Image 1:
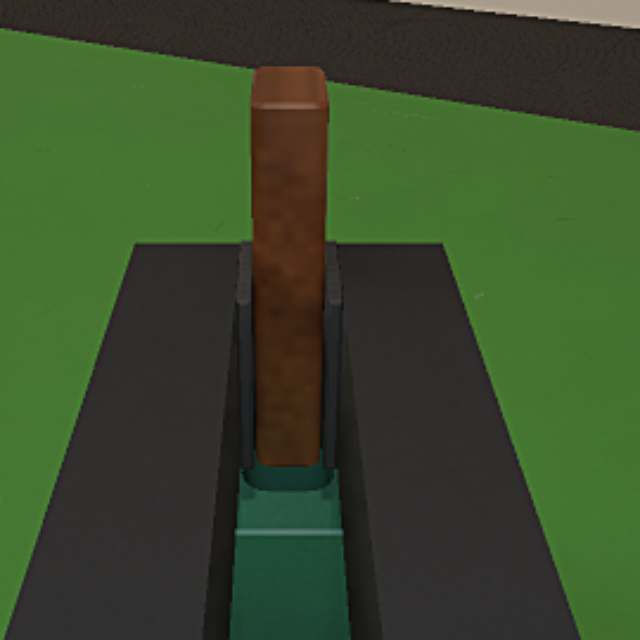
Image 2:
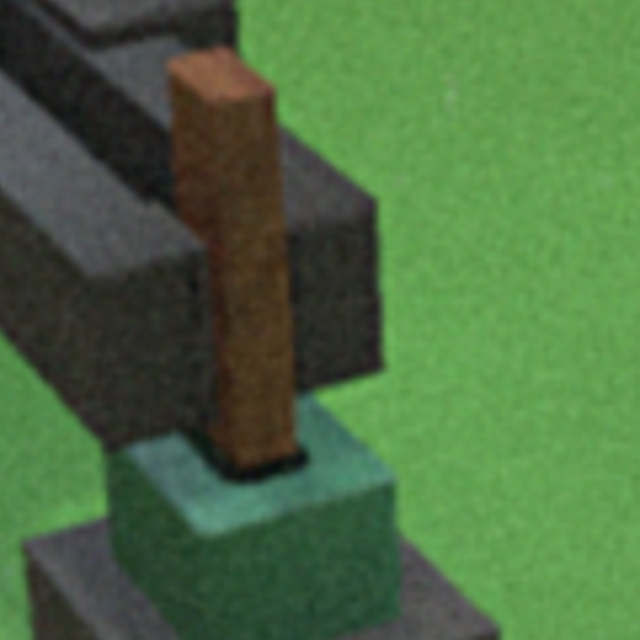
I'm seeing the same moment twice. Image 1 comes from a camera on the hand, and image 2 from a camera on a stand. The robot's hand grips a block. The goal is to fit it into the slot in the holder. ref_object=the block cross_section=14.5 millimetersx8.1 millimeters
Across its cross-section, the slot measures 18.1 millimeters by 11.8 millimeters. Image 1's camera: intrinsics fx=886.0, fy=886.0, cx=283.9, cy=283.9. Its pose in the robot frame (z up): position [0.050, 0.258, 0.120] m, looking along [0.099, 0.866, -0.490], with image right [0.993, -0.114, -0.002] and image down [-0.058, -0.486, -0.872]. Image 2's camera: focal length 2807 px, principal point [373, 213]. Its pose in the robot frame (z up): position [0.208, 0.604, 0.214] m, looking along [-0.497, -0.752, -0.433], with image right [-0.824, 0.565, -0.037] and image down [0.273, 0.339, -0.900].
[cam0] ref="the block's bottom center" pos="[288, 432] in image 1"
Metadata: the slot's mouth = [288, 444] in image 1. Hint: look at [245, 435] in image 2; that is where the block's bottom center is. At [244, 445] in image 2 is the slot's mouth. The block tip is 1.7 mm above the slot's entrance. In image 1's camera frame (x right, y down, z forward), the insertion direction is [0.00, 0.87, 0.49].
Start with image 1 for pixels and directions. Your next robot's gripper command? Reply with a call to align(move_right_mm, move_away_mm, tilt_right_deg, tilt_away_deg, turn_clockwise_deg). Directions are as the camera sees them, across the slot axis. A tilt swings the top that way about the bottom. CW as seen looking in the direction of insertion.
align(0.0, -0.4, 0, 0, 0)
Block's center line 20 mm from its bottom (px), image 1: [288, 302]
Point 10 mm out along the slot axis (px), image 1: [288, 383]
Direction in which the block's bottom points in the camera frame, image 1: [0.00, 0.87, 0.49]
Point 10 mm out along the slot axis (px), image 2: [239, 372]
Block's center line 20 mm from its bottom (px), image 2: [235, 287]
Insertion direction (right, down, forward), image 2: [0.04, 0.90, 0.43]
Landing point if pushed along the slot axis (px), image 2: [245, 447]
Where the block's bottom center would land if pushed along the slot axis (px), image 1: [288, 442]
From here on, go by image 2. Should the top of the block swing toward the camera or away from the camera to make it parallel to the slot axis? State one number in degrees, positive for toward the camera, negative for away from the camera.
0
